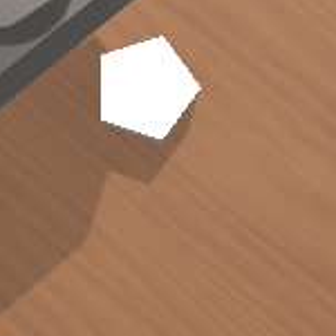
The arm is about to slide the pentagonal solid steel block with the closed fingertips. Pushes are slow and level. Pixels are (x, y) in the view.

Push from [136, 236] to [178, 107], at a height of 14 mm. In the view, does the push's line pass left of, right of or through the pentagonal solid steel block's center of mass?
Right of it

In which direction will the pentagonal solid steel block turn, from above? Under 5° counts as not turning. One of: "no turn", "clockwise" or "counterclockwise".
counterclockwise
